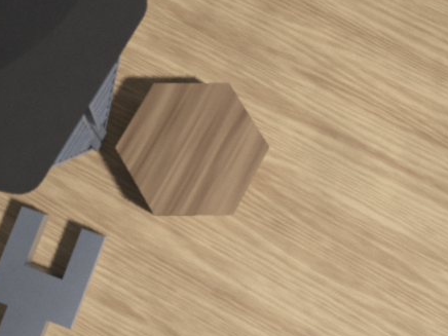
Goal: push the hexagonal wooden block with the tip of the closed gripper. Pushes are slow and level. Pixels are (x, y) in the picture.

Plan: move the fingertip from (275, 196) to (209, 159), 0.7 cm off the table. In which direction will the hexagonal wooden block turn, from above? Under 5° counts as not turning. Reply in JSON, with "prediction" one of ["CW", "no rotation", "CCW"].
{"prediction": "no rotation"}
